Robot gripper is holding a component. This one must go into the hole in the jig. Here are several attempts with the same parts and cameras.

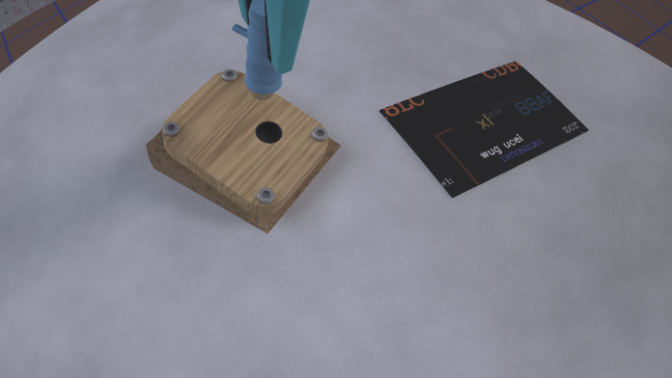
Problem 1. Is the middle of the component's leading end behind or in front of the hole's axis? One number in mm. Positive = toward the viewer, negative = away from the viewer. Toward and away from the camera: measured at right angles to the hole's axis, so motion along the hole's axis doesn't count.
3.0

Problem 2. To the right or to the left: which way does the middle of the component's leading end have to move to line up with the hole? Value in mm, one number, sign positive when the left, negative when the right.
-4.9
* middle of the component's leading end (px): [262, 91]
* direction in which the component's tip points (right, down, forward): [-0.12, 0.39, 0.91]

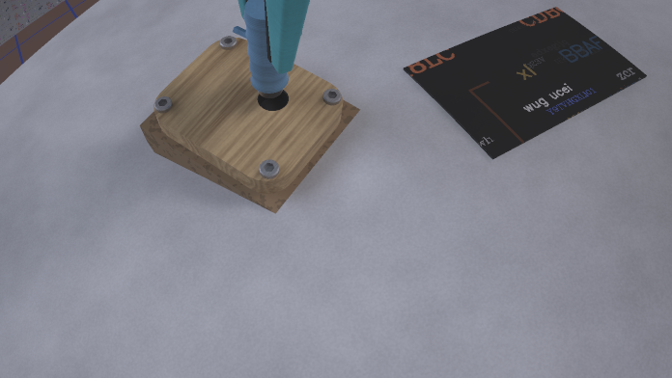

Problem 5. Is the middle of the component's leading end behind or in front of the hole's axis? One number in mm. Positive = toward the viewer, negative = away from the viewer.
-2.2

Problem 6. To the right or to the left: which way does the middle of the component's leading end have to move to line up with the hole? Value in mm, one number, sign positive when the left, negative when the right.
-0.8
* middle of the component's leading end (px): [270, 89]
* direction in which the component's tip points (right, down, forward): [0.00, 0.35, 0.94]

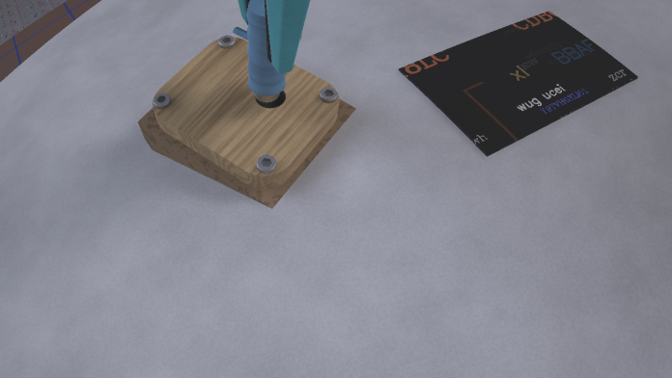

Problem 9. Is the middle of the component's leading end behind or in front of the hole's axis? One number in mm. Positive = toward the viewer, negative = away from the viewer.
2.0

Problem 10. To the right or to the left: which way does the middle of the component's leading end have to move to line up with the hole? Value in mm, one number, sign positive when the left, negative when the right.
-1.3
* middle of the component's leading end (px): [266, 93]
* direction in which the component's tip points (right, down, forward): [-0.06, 0.42, 0.91]

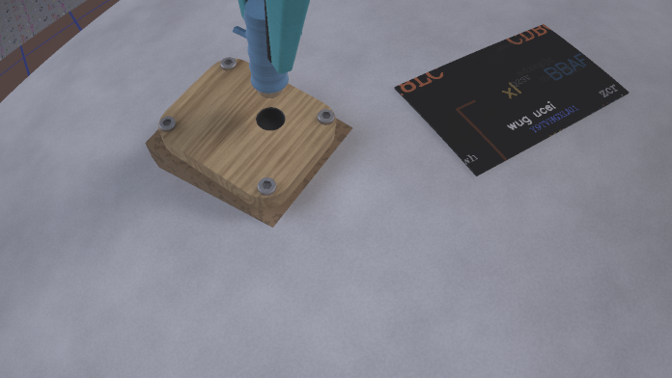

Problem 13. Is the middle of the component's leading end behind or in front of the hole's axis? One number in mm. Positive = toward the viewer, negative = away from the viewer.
-1.6

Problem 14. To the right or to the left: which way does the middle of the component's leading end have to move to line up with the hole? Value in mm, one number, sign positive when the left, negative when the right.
0.5
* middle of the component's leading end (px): [270, 89]
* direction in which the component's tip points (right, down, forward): [0.00, 0.35, 0.94]

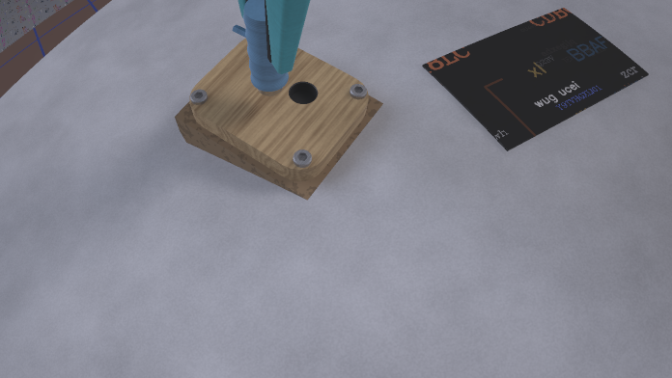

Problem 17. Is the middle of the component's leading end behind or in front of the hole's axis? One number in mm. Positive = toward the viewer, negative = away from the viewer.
5.1

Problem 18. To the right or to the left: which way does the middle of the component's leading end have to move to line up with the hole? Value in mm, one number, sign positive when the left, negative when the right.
-11.5
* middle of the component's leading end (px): [270, 86]
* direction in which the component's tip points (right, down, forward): [0.00, 0.31, 0.95]

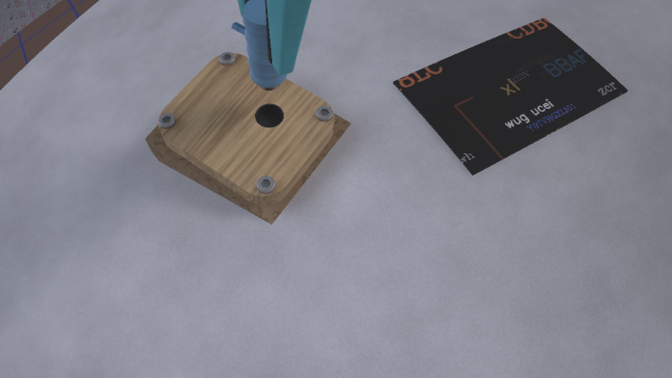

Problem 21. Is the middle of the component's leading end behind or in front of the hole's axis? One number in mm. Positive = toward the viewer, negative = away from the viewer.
-4.5

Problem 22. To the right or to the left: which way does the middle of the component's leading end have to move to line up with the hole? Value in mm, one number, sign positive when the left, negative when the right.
0.8
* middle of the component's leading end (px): [269, 80]
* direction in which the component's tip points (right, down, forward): [0.00, 0.23, 0.97]

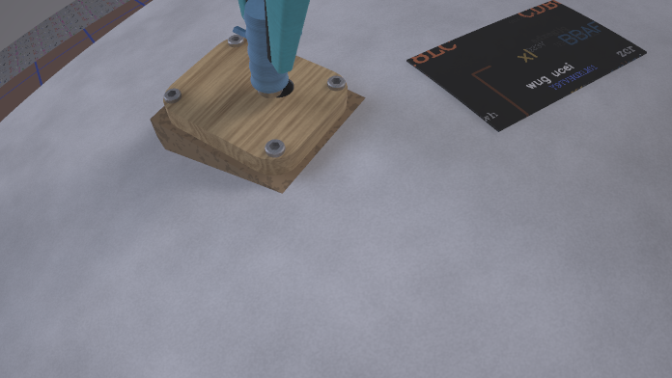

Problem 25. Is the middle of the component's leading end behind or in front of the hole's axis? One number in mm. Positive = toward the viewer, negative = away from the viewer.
4.1

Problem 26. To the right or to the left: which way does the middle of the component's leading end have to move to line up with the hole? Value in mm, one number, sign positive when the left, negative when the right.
-3.0
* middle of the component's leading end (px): [270, 89]
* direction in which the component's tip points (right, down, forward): [0.00, 0.35, 0.94]

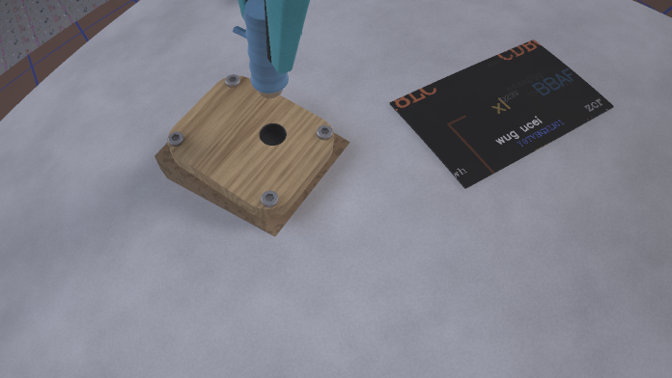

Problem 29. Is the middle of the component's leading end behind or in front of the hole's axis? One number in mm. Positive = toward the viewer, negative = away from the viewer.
0.0

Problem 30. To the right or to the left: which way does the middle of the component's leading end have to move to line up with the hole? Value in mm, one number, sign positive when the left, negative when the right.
0.0
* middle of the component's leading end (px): [270, 89]
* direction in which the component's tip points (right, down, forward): [0.00, 0.35, 0.94]
